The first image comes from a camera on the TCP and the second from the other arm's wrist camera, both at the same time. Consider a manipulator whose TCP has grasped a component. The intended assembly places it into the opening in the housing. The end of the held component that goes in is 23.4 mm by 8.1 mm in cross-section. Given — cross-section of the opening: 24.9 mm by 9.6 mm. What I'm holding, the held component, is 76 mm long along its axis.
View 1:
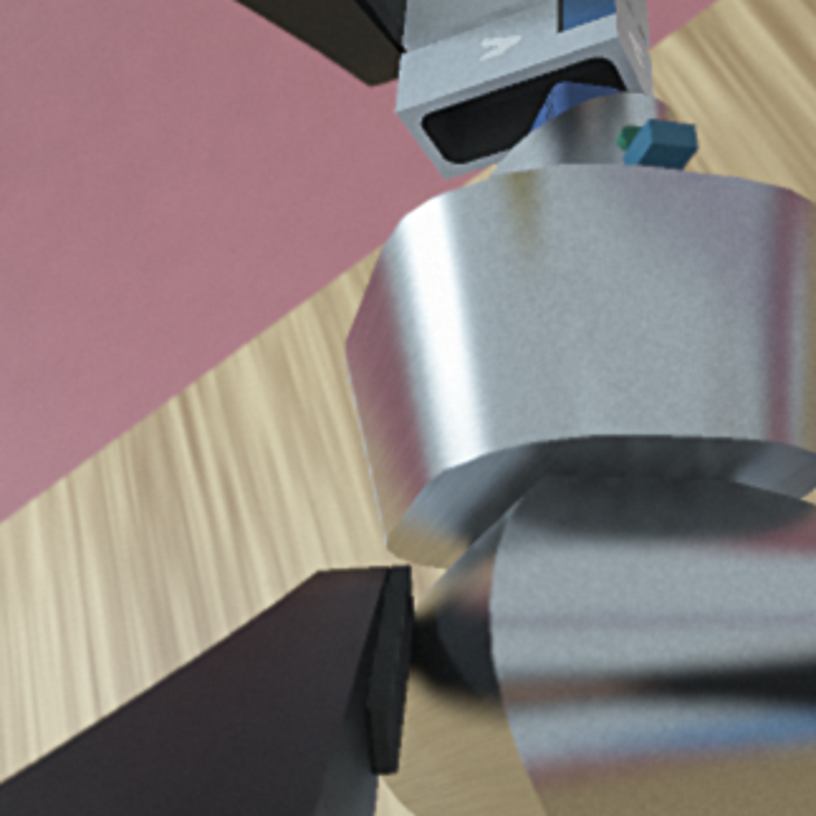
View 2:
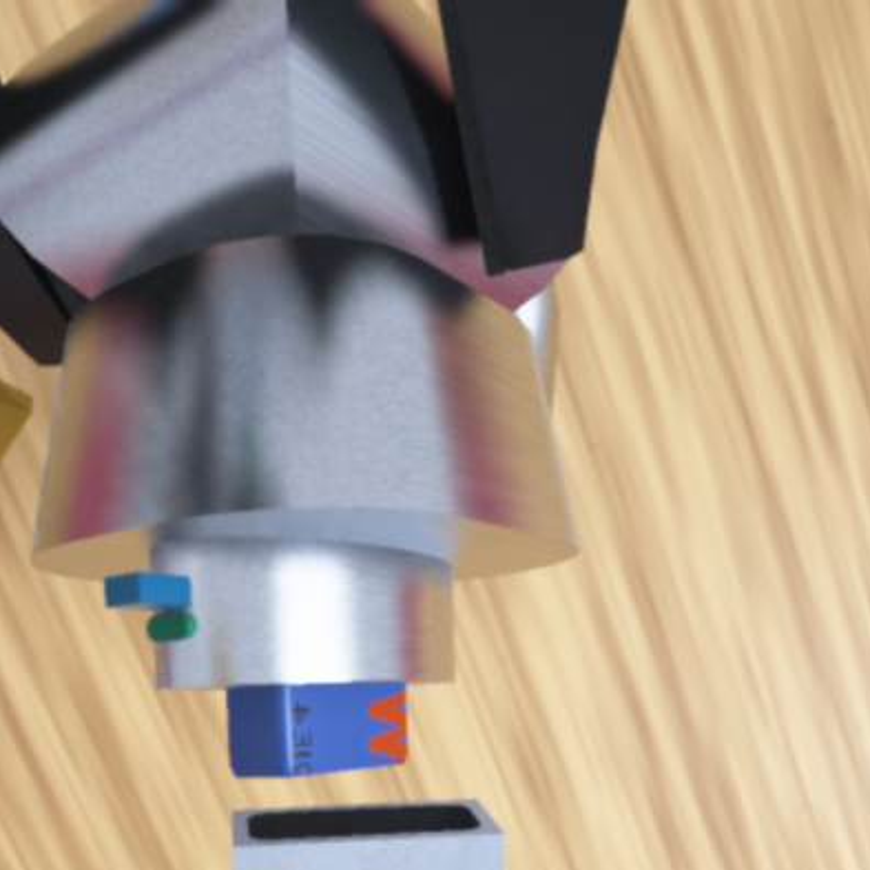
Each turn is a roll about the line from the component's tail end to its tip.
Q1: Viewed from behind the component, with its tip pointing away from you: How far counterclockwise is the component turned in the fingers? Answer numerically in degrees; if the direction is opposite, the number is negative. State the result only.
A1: -17

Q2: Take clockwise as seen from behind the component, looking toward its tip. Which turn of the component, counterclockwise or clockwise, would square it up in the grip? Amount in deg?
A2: 17 degrees counterclockwise

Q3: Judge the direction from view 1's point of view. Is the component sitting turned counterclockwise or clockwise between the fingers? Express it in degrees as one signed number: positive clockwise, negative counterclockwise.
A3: 17
